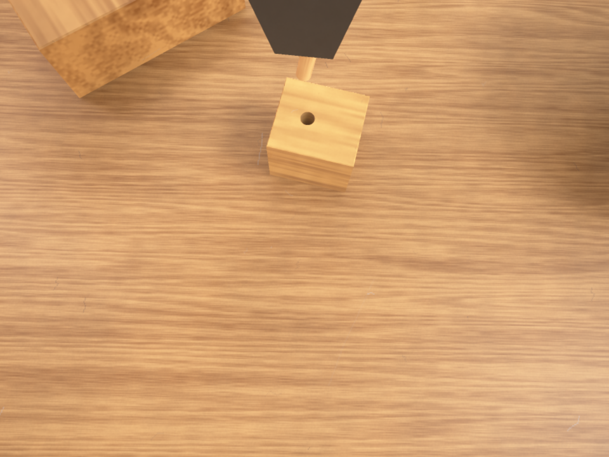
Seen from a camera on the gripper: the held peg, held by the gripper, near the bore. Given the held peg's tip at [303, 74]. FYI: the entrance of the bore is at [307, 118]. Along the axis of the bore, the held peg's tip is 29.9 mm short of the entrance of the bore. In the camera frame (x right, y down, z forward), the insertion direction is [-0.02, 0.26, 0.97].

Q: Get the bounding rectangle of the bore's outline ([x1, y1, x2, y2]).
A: [300, 112, 314, 125]
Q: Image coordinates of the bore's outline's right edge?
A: [314, 118]
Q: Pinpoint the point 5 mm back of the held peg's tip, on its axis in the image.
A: [305, 65]
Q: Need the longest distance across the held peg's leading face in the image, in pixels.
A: 15 px
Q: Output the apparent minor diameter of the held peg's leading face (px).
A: 13 px
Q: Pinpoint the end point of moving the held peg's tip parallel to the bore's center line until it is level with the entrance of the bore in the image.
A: [301, 118]
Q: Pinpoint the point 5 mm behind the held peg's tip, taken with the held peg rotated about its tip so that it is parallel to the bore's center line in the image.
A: [303, 65]
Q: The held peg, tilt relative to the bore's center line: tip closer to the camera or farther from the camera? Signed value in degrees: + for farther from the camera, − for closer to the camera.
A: 0
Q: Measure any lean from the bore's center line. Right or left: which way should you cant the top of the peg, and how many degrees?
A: Left, 7 degrees
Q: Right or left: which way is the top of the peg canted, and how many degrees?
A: Right, 7 degrees
